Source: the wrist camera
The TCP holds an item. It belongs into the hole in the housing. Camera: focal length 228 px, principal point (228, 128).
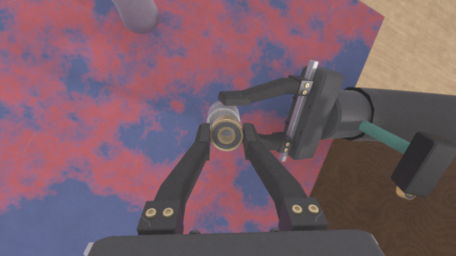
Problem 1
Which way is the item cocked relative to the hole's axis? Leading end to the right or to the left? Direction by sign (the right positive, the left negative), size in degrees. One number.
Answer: 2
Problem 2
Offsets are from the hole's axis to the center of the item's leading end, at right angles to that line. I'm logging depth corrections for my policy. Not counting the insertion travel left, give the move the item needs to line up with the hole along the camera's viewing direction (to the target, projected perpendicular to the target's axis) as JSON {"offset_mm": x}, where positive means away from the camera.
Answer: {"offset_mm": 3.0}
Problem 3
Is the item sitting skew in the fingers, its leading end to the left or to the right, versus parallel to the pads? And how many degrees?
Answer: 4° right
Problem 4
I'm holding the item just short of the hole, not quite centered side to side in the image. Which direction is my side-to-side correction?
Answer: Leftward.
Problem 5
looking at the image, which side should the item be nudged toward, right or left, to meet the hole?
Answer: left
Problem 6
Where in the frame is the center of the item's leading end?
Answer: (226, 130)
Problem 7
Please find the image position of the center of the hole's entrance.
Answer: (223, 124)
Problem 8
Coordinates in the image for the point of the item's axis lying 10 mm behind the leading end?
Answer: (226, 134)
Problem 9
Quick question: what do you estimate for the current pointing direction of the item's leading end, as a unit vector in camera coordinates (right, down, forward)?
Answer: [0.02, -0.29, 0.96]
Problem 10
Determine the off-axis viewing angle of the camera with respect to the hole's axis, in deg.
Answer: 25
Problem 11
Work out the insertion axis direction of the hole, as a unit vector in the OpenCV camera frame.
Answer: [-0.02, -0.44, 0.90]
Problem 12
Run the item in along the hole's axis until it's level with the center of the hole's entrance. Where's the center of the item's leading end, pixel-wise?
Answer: (226, 121)
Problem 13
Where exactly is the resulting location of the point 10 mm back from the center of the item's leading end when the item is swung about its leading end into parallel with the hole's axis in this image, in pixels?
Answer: (227, 136)
